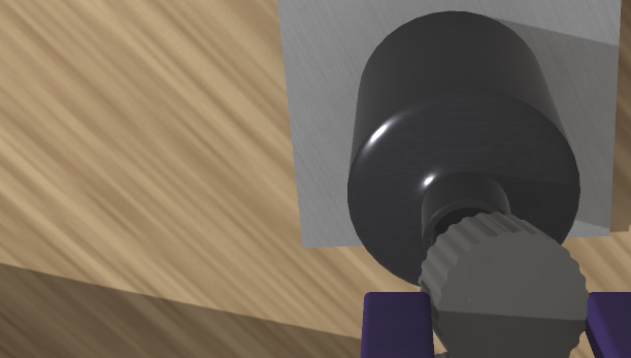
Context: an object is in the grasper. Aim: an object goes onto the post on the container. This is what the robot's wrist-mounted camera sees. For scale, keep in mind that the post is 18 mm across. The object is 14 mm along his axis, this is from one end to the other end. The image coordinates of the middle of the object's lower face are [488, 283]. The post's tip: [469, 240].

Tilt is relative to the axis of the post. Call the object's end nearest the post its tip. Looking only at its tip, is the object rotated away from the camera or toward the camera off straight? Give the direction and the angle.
Away from the camera, 16°
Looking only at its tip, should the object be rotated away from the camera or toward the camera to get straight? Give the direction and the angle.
Toward the camera, 16°
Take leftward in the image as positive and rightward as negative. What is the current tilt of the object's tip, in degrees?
13°
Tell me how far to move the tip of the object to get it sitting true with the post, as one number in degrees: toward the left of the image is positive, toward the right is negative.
-13°
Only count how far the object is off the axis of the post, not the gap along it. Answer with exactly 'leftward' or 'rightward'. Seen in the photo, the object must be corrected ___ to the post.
leftward
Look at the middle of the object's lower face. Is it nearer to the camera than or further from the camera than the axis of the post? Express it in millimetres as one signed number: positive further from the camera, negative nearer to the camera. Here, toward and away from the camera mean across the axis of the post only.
-5.8
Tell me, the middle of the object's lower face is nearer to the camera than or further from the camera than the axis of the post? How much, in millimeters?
Nearer, 5.8 mm
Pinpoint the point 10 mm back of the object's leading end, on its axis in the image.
[506, 300]
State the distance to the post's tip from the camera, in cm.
18.2 cm
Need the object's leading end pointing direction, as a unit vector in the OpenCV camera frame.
[-0.18, -0.10, 0.98]
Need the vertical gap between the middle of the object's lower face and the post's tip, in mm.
23.4 mm
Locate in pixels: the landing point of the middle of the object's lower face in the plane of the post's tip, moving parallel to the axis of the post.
[478, 213]
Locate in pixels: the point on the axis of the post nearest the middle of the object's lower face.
[478, 313]
